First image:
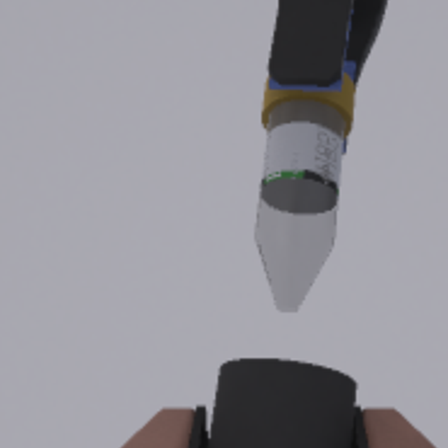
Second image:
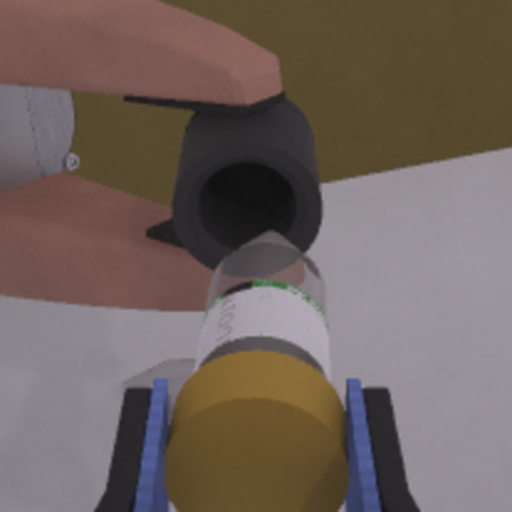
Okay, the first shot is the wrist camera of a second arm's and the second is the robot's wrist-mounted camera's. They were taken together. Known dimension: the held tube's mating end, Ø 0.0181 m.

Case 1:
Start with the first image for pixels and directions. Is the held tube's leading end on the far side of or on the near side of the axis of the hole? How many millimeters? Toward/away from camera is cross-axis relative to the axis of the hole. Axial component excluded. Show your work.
The first image: tip at (287,309), hole at (288,378)
The second image: tip at (271,243), hole at (247,212)
Let g be the gap along the axis, d the offset away from the first image's camera, and s the offset to the right in the first image
s ≈ -2.0 mm
In the first image it looks 14.9 mm out along the axis: 0.97 g - 0.24 d = 14.9
In the second image it looks 4.2 mm across the axis (right is positive): 0.98 d + 0.17 s = 4.2
Solving: g = 16.5 mm, d = 4.6 mm
So: Far side, 4.6 mm
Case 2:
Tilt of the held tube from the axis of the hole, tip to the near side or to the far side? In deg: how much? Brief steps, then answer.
Tip at (287,309)
50 mm back along its center line: (308,110)
If it were straight, that would be at (312,116)
The difference has a component of 5.7 px to the near side
At about 2.6 px/mm, that's 5.7 / 2.6 = 2.2 mm
Its back end leans asin(2.2 / 50) = 3° that way, so its tip points to the far side
So: Far side, 3°
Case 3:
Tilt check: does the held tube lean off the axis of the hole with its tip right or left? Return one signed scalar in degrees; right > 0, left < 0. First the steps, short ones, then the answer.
Tip at (287,309)
50 mm back along its center line: (308,110)
If it were straight, that would be at (312,116)
The difference has a component of 4.7 px left
At about 4.16 px/mm, that's 4.7 / 4.16 = 1.1 mm
Its back end leans asin(1.1 / 50) = 1° that way, so its tip points right
So: 1
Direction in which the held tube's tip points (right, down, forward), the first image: [-0.10, 0.96, -0.24]
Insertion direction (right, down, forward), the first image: [-0.13, 0.95, -0.28]
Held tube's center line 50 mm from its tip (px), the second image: (257,443)
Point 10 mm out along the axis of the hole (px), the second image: (246,238)
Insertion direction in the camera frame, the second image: [0.00, -0.35, 0.94]
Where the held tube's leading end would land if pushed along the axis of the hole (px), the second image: (270,199)
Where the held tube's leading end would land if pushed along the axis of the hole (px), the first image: (277,381)
